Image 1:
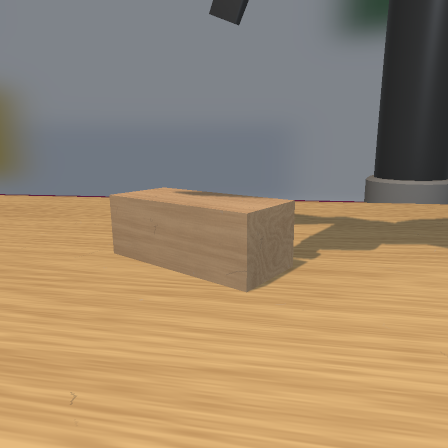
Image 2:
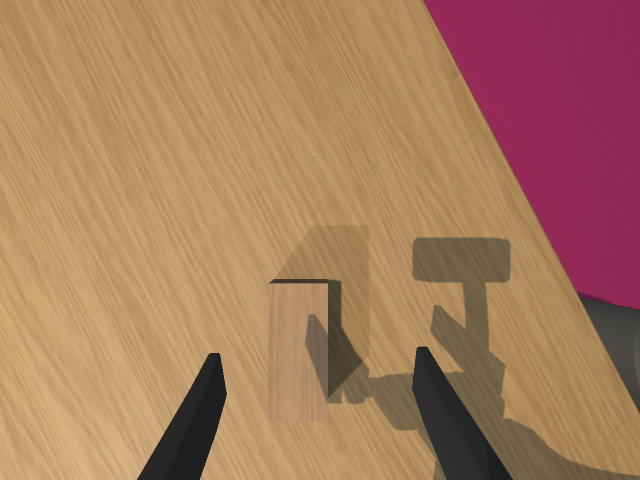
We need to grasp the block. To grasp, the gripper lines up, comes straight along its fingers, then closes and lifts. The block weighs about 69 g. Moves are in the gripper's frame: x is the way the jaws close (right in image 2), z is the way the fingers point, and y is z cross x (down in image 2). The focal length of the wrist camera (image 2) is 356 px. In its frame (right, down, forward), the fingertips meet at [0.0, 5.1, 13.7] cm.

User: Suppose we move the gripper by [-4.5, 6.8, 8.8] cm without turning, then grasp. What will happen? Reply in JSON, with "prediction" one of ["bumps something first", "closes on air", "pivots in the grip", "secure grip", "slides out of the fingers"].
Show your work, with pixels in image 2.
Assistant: Open fingertips: [199, 356] and [306, 353]
Their height above the table: 2.2 cm
Way in: a finger hits the block at [308, 383].
Answer: {"prediction": "bumps something first"}
